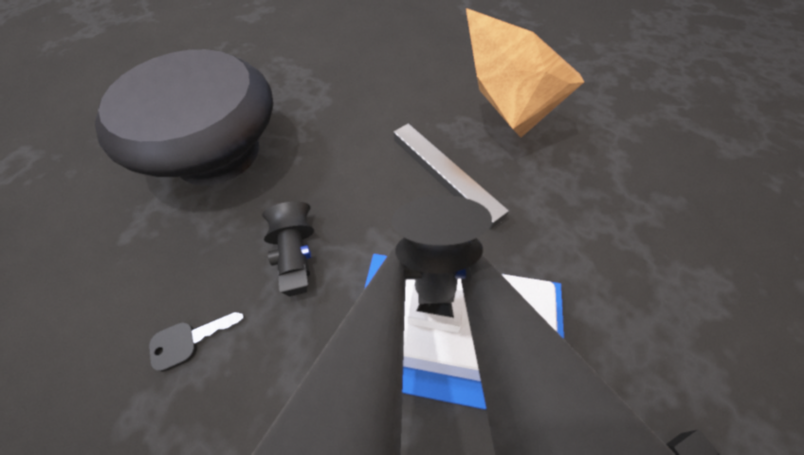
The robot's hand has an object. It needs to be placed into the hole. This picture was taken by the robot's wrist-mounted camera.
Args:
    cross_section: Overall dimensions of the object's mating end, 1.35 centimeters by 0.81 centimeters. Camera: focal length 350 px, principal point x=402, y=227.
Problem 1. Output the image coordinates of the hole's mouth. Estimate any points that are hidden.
x=436, y=303
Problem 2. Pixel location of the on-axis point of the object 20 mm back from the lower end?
x=437, y=269
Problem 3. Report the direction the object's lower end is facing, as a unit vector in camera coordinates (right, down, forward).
[0.04, 0.56, 0.83]
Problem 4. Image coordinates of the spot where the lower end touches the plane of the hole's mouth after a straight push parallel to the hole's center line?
x=433, y=301
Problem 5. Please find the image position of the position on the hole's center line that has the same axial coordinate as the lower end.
x=437, y=295
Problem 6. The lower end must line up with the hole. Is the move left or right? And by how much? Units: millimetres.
1.2 mm right
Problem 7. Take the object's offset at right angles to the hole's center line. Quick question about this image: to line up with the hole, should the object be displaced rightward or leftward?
It should be displaced rightward.
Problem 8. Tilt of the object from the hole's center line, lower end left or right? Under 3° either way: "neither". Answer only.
neither
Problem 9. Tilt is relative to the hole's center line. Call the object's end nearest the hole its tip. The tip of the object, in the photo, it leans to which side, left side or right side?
right
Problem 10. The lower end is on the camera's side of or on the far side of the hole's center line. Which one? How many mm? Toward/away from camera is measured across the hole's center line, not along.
0.6 mm to the far side
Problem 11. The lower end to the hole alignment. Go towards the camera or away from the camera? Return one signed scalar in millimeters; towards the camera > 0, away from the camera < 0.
0.6
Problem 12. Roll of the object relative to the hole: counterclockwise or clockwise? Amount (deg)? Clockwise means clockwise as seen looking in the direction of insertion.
12° counterclockwise
